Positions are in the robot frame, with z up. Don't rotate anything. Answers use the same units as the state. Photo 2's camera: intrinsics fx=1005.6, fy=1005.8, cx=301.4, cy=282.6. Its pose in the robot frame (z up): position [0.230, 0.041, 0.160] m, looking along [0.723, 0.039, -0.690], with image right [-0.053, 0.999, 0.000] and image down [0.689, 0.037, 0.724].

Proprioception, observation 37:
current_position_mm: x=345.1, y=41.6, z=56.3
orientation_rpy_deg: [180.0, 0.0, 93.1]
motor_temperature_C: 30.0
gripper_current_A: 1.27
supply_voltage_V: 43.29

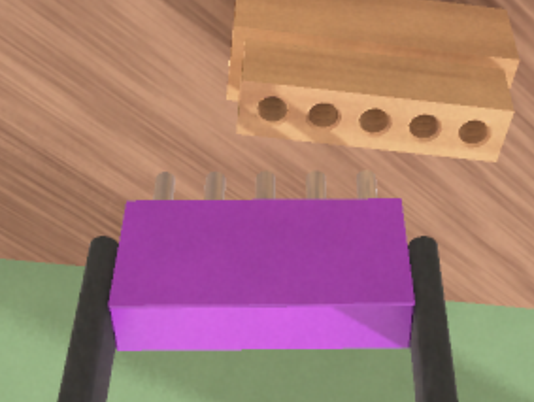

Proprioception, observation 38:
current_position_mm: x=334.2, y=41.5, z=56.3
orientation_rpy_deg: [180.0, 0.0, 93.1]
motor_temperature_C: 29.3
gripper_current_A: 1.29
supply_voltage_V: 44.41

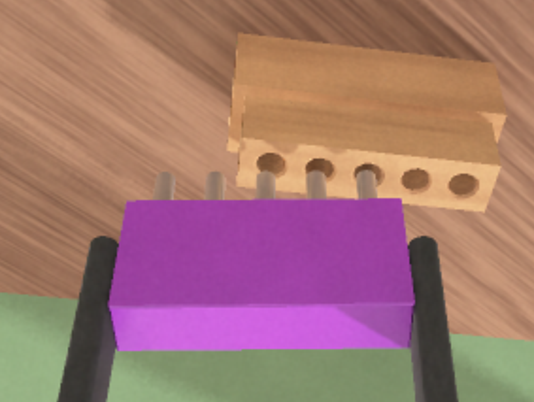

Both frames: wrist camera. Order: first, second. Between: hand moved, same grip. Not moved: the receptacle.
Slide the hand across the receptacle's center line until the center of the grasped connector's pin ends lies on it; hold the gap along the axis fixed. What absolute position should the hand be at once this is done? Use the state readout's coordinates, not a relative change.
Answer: x=335.7, y=58.2, z=56.3
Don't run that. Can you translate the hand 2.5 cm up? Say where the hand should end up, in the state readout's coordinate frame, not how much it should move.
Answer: x=334.2, y=41.5, z=81.3
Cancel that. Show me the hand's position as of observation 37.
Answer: x=345.1, y=41.6, z=56.3
